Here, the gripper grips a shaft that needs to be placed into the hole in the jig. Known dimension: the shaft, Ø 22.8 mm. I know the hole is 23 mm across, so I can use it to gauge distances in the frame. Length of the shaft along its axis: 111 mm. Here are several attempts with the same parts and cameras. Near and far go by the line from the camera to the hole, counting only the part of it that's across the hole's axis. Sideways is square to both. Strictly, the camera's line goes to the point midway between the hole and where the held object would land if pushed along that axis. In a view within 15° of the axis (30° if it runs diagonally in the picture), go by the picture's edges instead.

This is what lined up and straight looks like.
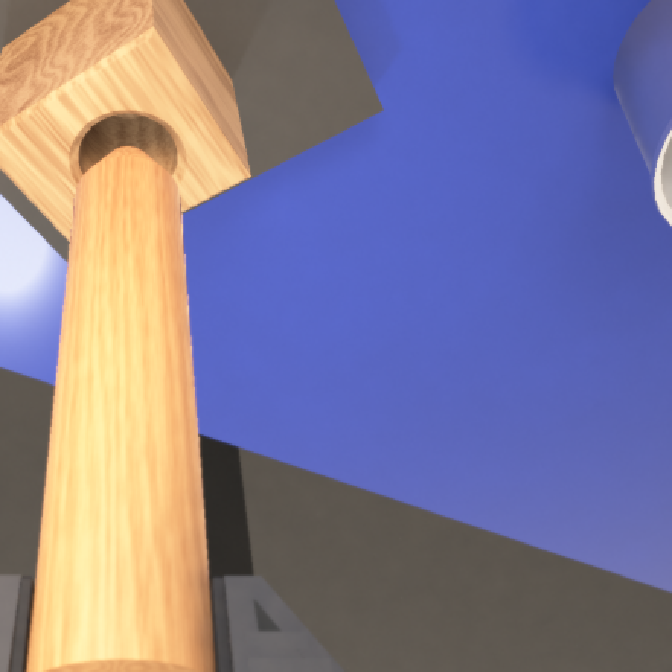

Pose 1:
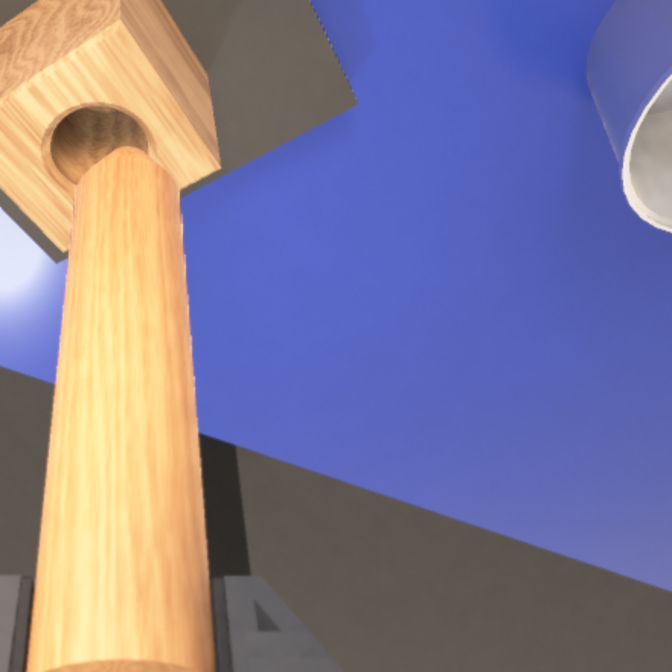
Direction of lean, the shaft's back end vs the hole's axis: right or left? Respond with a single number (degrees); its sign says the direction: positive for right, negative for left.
0.0

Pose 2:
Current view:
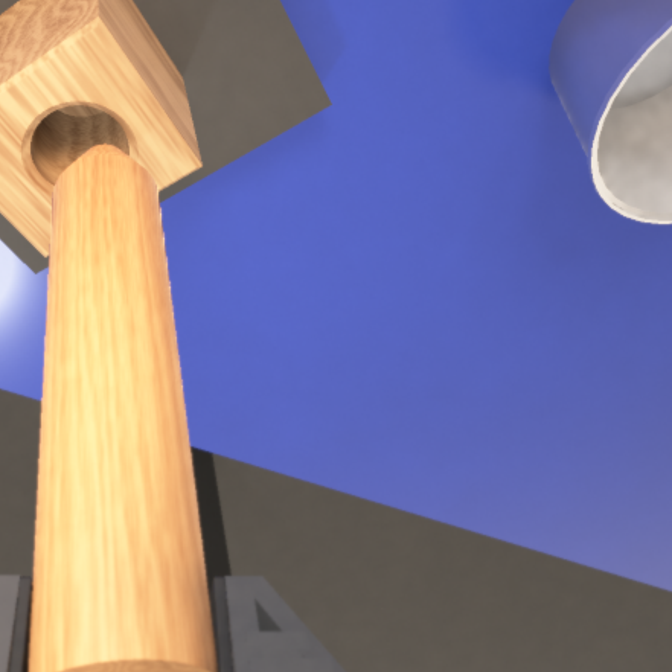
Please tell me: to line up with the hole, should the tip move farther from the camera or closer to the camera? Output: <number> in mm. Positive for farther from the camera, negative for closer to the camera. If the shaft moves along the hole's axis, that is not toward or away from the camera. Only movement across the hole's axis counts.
0.2
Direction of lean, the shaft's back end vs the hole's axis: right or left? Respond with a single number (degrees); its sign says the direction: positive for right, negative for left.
0.0

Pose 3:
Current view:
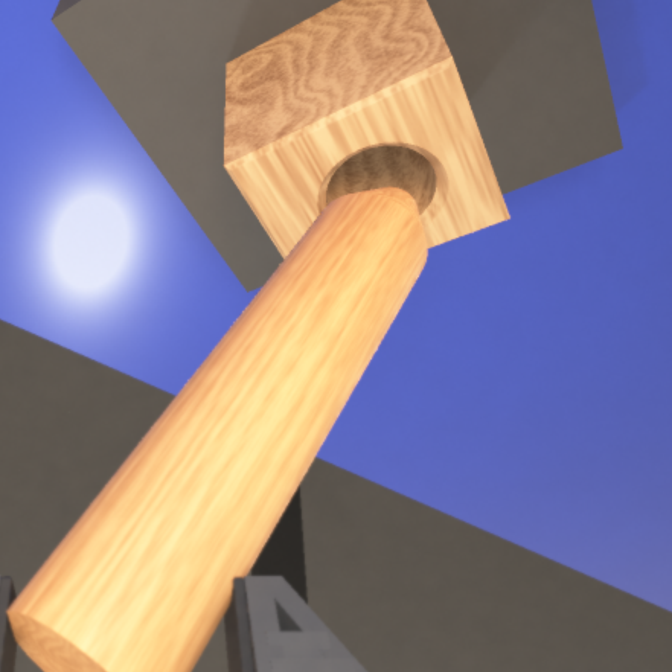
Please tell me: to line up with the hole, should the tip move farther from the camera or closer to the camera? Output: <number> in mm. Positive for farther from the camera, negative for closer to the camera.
-1.3
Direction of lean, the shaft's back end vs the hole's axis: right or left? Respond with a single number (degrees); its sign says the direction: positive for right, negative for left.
-25.6

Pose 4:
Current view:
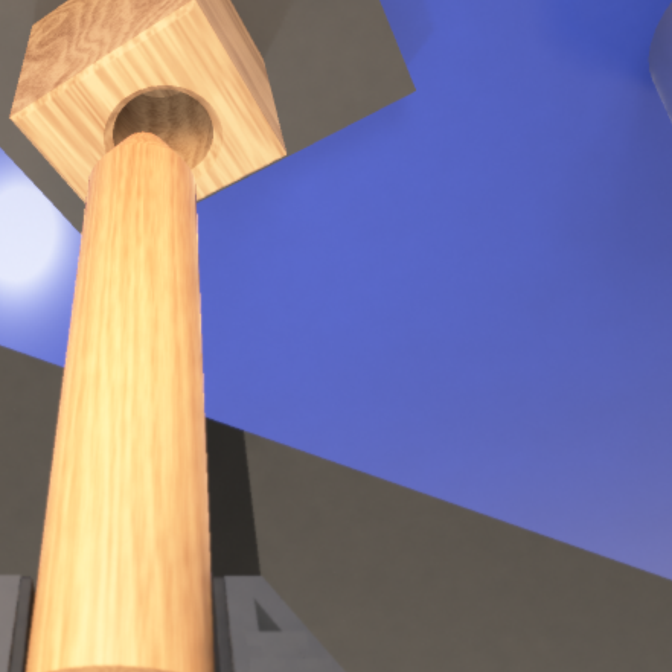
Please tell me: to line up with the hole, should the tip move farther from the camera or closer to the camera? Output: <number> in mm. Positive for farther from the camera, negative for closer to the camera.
-0.8
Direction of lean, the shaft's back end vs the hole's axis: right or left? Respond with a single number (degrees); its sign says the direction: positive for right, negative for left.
-1.5

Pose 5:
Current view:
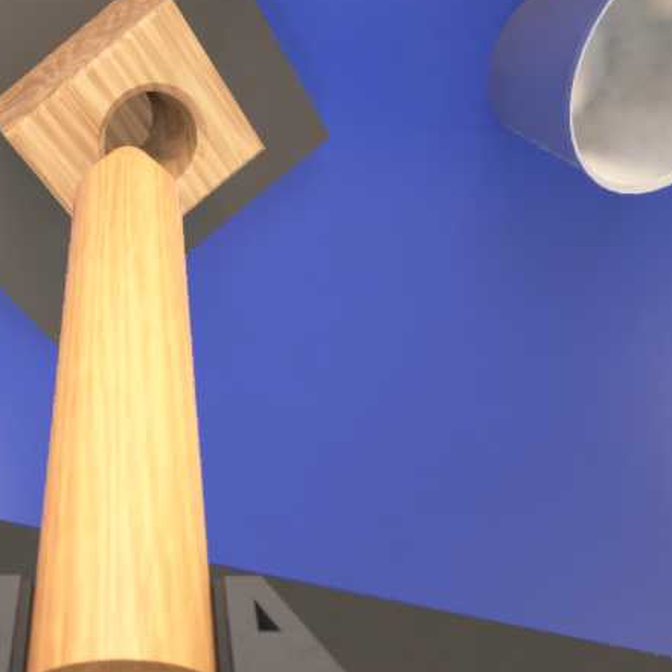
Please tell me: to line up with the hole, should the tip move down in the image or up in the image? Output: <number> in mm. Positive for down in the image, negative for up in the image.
-4.0
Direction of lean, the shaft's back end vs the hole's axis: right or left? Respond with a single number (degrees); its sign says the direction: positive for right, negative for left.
-14.3

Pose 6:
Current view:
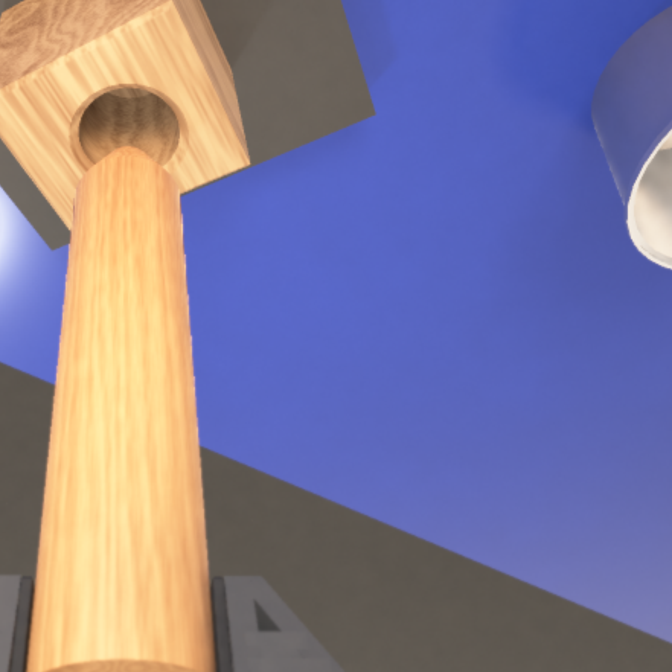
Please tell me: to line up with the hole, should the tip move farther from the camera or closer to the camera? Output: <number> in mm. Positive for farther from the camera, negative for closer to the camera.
-5.5
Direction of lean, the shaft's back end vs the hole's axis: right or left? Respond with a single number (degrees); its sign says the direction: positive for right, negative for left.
0.0

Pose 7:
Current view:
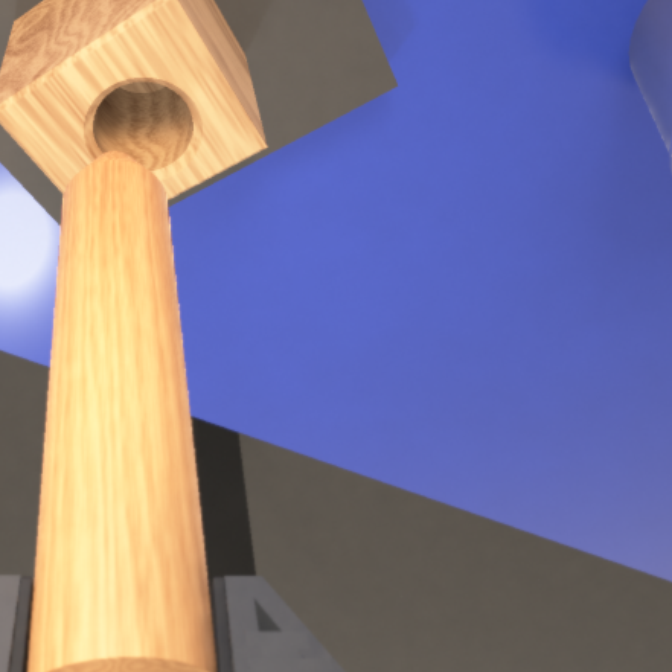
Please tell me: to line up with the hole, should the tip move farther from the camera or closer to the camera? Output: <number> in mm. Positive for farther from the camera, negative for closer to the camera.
-7.2
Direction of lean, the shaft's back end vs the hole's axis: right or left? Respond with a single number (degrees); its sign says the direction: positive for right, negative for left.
1.7
